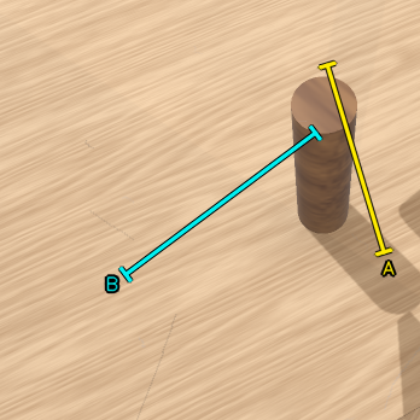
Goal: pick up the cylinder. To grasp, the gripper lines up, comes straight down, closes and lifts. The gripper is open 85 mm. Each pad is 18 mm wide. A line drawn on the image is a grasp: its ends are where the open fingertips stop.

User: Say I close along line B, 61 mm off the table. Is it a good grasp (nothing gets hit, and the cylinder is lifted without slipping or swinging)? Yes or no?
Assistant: No
